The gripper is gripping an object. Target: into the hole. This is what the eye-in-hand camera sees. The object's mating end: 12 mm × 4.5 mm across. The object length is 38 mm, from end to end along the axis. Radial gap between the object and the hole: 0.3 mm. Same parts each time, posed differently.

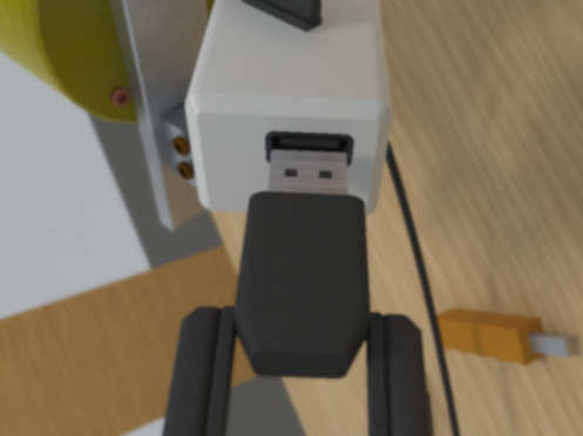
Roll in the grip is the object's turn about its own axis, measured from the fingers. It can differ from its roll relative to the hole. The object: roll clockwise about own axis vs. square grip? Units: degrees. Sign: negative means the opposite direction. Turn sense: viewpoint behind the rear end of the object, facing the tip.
0
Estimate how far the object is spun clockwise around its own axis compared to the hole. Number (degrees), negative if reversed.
0
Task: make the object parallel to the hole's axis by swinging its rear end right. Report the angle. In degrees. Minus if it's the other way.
0
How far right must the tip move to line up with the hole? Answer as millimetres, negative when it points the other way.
0.0
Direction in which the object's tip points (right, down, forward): [0.02, -0.76, 0.65]

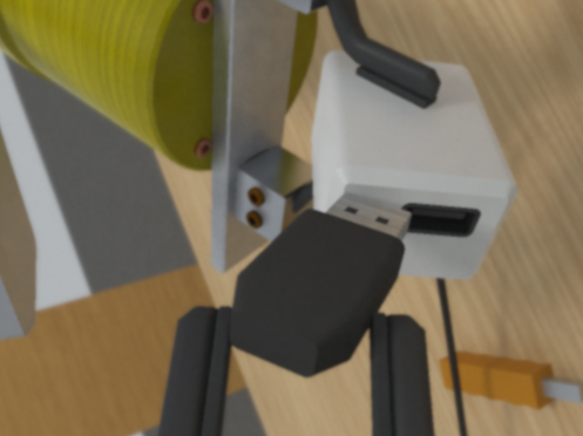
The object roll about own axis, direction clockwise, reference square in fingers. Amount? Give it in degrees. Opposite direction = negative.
5
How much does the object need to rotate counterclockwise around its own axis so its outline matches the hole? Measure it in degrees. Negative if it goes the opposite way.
-3
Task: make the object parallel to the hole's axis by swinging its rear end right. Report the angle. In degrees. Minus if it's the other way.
20
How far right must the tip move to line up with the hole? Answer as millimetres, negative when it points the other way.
10.2
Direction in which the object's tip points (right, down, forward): [0.41, -0.48, 0.77]

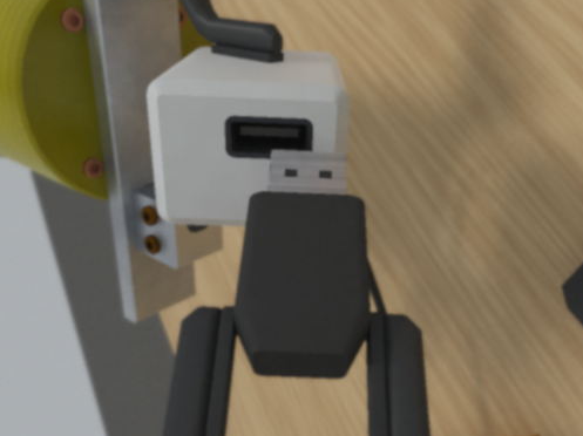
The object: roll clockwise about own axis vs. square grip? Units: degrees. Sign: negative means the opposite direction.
0
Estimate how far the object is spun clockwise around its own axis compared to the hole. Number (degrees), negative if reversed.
0
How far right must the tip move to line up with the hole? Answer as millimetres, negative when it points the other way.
-6.9
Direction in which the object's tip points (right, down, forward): [0.02, -0.76, 0.65]

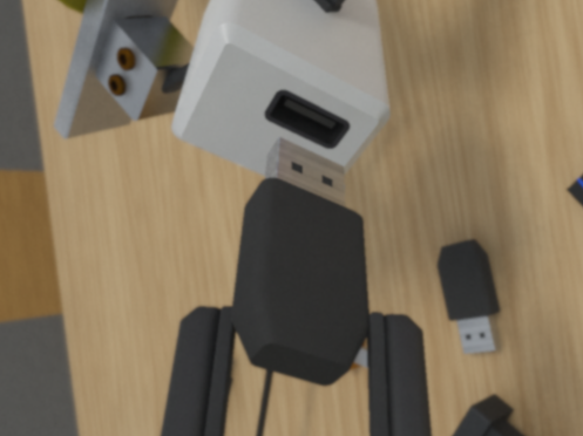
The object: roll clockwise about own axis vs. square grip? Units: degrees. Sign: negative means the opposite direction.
27
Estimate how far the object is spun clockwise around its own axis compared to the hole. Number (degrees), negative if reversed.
0
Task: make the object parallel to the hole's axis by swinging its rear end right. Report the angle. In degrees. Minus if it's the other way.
0
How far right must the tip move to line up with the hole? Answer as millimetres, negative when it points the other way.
0.0
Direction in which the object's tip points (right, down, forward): [0.01, -0.76, 0.64]

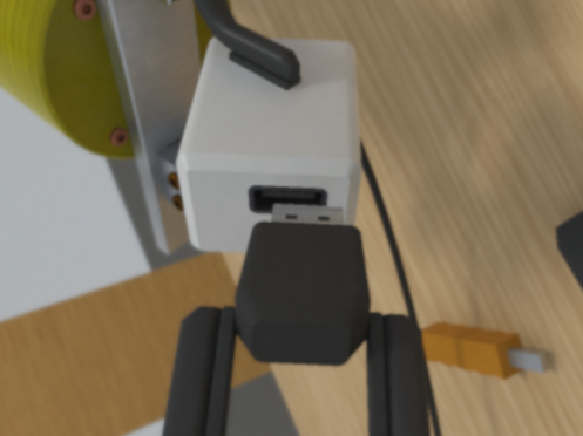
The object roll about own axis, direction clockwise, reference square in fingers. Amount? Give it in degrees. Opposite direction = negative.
0
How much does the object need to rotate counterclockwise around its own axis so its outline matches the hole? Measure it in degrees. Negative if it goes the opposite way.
0
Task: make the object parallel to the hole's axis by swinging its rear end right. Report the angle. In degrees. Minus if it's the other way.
1
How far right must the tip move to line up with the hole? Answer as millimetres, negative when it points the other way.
-3.7
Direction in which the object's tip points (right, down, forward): [0.01, -0.47, 0.88]

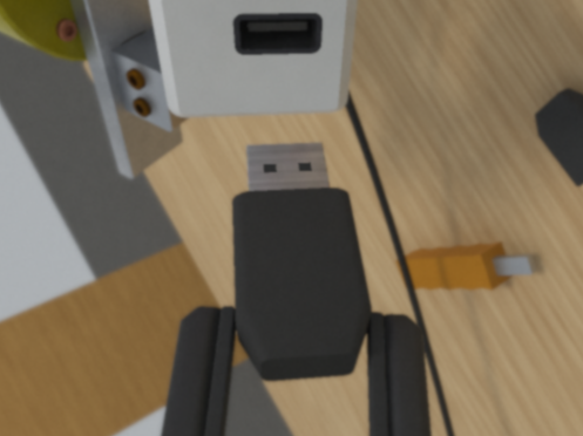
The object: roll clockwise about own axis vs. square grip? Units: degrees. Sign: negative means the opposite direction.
0
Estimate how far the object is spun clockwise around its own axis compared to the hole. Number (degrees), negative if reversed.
0
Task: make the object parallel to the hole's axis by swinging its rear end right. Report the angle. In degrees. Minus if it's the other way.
1
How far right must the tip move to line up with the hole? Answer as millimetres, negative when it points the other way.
1.6
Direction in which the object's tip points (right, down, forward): [-0.11, -0.79, 0.60]

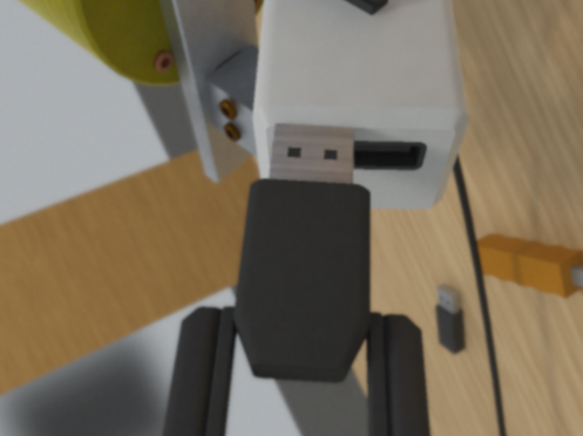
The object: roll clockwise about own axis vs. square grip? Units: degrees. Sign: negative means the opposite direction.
0
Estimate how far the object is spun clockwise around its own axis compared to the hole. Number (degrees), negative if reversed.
2
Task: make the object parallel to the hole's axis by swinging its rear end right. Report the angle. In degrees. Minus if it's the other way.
2
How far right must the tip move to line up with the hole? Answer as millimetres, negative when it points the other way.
10.3
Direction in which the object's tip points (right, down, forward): [0.05, -0.88, 0.48]

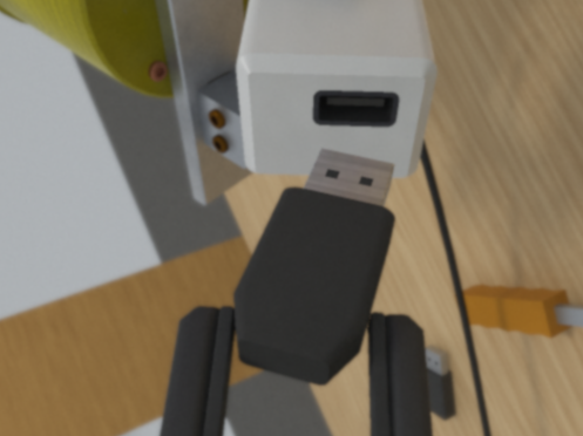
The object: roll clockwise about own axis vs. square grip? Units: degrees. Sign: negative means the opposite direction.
0
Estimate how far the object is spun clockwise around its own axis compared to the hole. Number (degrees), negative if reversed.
1
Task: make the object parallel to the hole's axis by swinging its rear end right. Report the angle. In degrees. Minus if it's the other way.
15
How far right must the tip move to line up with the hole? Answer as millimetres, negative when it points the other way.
0.2
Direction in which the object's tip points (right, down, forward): [0.28, -0.73, 0.62]
